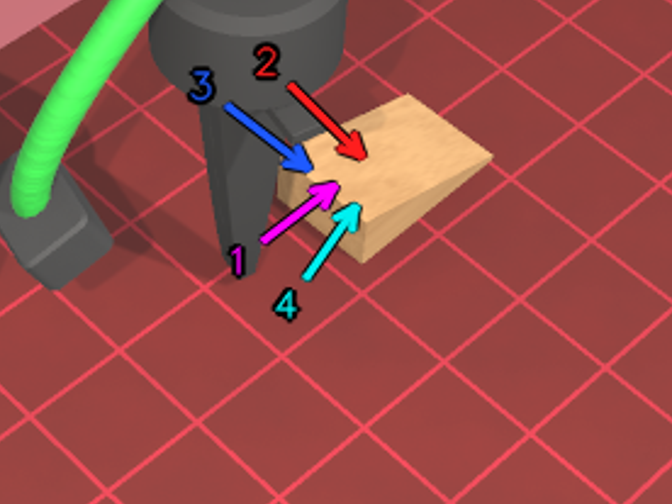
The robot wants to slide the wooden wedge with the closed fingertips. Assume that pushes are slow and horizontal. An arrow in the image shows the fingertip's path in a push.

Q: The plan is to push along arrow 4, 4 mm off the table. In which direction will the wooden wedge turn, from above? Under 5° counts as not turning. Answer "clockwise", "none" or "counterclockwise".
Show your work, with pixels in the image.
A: The push goes from [306, 277] to [355, 207].
In the image, it goes mostly up.
The center of mass is at [369, 177]. Projected to the push's height, it's at [368, 185].
The push's line passes through the center of mass.
Pushing up, through the center of mass, slides it with almost no turn.
Answer: none
